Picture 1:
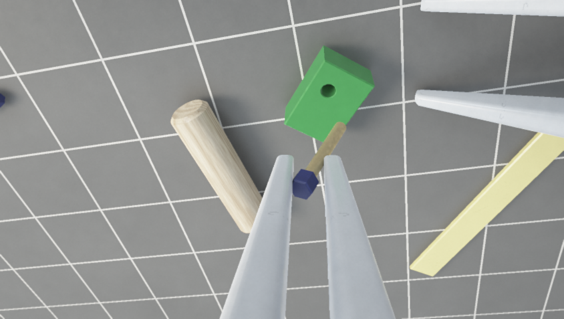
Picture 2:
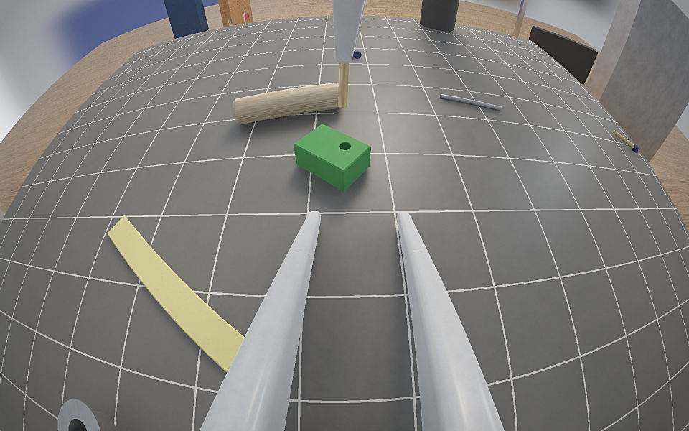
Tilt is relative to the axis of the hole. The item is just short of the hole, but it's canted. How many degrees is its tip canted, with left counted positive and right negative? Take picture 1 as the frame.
-22°

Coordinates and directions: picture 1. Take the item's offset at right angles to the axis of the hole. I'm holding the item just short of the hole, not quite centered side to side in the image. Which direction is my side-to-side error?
Rightward.

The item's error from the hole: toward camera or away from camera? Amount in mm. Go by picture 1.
Away from camera, 1.1 mm.
